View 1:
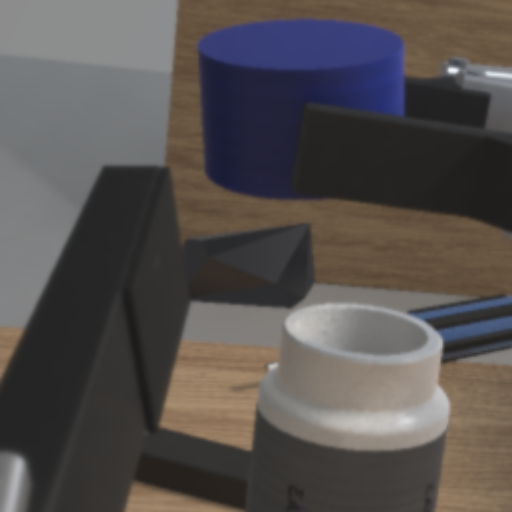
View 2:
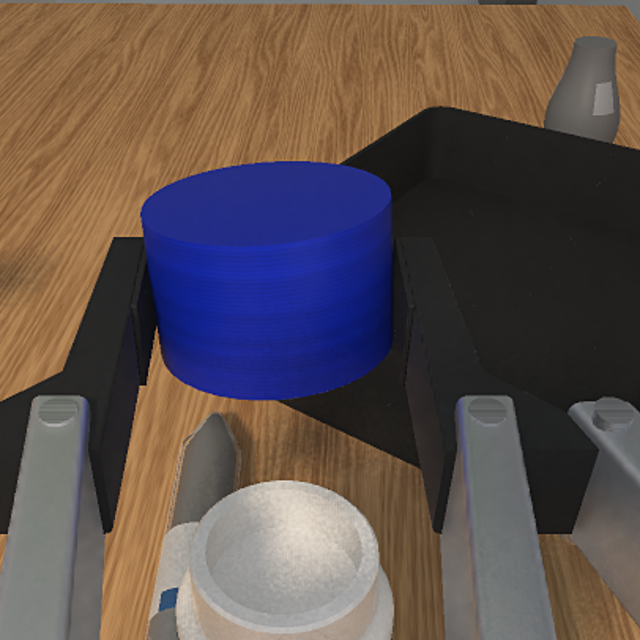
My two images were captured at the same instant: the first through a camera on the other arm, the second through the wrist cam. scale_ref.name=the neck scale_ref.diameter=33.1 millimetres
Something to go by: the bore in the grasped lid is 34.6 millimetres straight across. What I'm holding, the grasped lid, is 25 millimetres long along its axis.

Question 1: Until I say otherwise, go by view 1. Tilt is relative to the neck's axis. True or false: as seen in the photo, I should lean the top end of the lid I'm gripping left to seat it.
False
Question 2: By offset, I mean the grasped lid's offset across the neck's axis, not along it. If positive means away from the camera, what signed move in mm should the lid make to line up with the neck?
+3.4 mm
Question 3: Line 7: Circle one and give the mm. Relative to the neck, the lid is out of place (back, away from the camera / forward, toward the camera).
Forward, toward the camera, 3.4 mm
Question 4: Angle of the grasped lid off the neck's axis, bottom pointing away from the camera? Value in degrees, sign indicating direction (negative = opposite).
5
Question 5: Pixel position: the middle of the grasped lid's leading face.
(304, 167)
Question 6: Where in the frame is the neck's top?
(363, 330)
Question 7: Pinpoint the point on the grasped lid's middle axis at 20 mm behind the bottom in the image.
(301, 67)
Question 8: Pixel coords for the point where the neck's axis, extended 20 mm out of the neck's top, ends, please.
(374, 237)
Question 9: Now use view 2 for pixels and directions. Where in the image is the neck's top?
(283, 547)
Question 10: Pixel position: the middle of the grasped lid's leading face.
(276, 338)
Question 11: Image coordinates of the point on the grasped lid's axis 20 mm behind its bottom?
(267, 226)
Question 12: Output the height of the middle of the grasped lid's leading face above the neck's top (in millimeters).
33.4 mm
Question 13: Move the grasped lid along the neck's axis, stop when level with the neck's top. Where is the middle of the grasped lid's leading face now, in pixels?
(280, 481)
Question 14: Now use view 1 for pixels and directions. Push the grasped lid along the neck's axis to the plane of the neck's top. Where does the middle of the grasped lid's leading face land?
(287, 327)
